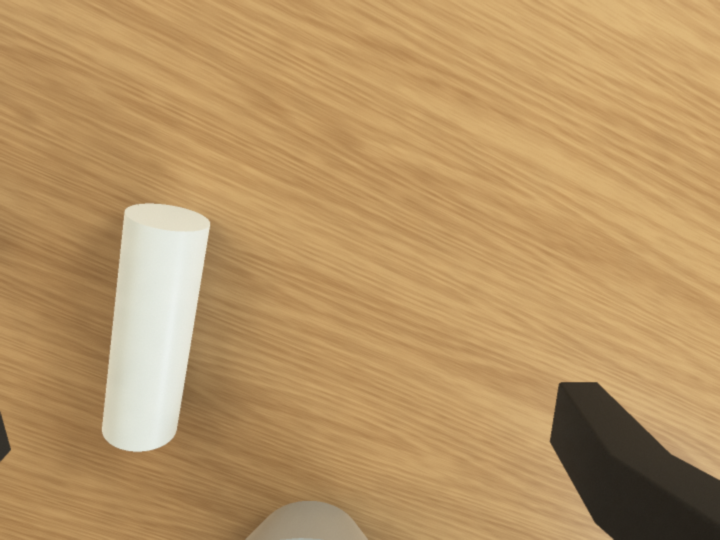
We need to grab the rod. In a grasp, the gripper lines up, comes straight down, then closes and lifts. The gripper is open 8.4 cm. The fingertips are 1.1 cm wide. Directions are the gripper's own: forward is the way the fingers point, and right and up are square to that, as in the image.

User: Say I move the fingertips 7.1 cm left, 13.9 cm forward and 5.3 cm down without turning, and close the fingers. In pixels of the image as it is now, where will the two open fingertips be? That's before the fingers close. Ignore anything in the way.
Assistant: (60, 325) and (257, 323)

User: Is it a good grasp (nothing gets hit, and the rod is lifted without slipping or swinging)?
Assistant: Yes.

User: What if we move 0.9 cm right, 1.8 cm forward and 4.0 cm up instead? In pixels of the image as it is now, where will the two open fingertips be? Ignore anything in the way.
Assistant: (73, 136) and (602, 137)

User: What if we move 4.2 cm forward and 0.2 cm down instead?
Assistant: (116, 314) and (485, 311)
